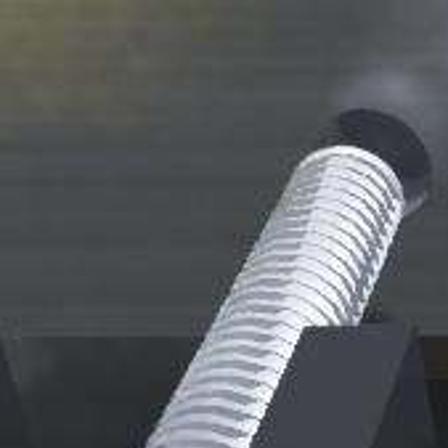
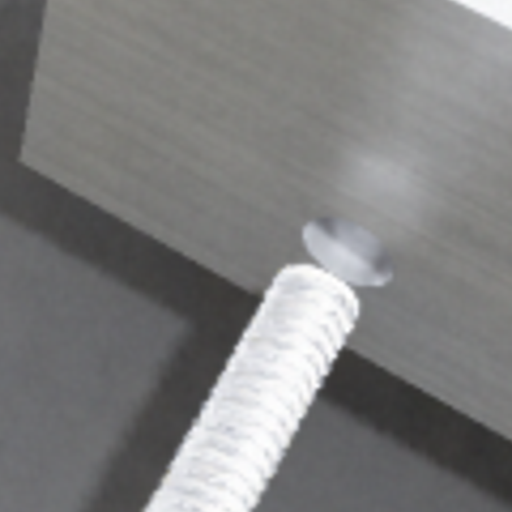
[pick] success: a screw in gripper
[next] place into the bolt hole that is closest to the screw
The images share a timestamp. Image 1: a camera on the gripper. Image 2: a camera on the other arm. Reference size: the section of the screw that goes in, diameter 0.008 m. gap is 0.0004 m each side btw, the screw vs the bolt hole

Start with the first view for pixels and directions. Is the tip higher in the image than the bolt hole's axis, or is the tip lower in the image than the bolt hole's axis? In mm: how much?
0.1 mm higher
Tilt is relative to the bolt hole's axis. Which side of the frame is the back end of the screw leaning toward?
Right
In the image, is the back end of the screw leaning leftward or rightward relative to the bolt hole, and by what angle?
Rightward, 3°
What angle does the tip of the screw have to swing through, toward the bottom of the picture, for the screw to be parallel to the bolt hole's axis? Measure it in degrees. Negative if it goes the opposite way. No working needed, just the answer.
1
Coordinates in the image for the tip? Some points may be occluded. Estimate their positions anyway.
[348, 195]
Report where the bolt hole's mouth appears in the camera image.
[371, 165]
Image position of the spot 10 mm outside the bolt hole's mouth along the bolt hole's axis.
[333, 224]
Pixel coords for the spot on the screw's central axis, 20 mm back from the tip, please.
[281, 337]
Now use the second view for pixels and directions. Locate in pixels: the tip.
[318, 293]
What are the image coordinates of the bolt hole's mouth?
[348, 251]
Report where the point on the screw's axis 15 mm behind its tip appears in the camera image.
[245, 425]
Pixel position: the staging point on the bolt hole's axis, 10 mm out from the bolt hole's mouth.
[296, 331]
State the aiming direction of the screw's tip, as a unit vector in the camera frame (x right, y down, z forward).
[0.51, -0.74, 0.44]
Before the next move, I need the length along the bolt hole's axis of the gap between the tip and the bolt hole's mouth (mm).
5.4
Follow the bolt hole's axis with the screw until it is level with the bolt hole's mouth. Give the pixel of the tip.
[346, 250]
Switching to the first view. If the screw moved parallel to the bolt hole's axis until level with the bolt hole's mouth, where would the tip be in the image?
[368, 164]
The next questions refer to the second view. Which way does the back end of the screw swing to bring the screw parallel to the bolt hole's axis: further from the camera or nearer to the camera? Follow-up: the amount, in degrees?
1 degree nearer
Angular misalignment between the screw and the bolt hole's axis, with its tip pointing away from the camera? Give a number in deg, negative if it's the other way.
-1
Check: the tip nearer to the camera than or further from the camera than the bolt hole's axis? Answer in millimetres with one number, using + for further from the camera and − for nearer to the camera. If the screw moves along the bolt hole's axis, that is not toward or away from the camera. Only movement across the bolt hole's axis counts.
-0.1
